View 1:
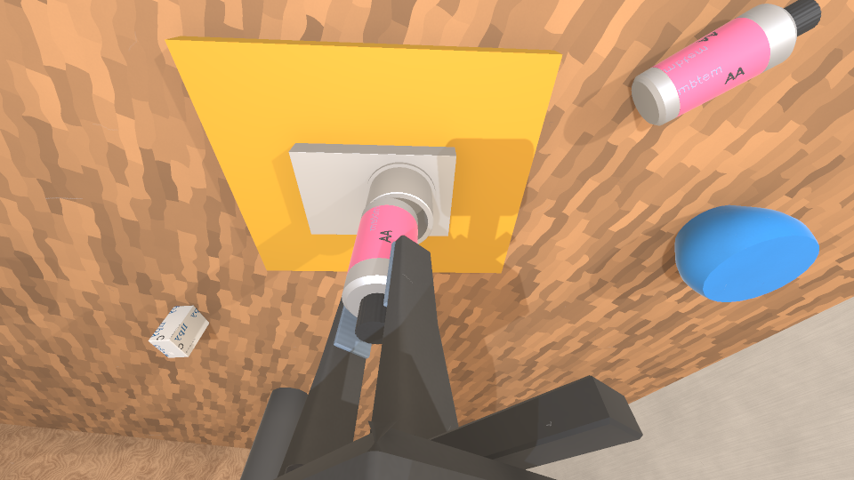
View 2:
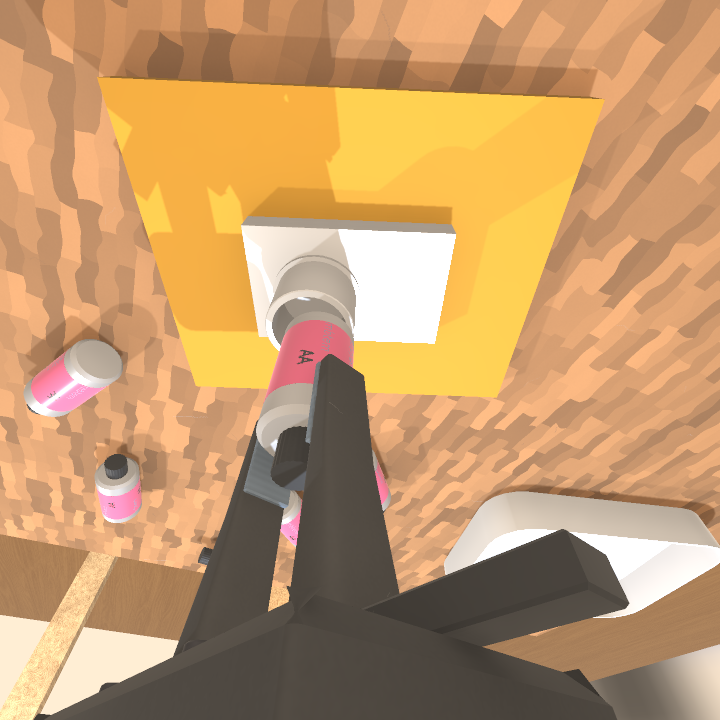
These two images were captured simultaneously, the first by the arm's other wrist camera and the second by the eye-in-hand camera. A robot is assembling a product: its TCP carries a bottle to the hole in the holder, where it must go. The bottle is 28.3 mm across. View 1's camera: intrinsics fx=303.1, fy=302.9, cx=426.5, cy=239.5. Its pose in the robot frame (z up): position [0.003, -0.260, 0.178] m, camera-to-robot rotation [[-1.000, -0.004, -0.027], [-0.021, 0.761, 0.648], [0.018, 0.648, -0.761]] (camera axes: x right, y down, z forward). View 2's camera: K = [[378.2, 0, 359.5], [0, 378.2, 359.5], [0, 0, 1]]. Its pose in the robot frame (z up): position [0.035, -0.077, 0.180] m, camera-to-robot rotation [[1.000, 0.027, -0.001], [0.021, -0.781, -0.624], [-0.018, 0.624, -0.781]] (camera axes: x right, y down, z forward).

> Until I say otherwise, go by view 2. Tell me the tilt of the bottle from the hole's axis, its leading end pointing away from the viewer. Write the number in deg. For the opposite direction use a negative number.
0.1
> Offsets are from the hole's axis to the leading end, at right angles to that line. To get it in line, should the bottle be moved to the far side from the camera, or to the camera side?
To the camera side, 2 mm.
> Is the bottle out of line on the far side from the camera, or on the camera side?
On the far side from the camera, 2 mm.
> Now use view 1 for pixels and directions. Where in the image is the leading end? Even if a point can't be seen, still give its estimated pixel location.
[390, 219]
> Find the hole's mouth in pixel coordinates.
[398, 222]
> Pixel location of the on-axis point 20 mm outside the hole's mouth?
[396, 248]
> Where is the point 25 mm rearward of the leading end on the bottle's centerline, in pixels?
[385, 252]
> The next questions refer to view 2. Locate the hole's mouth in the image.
[309, 330]
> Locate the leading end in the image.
[319, 338]
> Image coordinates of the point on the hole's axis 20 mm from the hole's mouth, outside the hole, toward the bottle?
[303, 360]
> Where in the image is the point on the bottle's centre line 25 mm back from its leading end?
[312, 378]
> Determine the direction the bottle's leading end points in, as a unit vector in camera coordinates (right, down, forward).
[0.02, -0.62, 0.78]
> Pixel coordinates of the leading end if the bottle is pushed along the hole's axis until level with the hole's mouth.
[320, 336]
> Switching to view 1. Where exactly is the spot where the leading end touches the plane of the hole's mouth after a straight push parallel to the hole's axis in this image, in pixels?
[390, 217]
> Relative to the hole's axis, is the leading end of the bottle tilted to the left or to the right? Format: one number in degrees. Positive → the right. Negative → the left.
0.0
